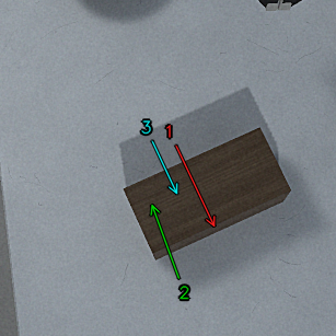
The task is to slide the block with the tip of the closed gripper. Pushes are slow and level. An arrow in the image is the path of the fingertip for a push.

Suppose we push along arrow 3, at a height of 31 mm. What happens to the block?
It slides, and turns counterclockwise by about 15° (seen from above).
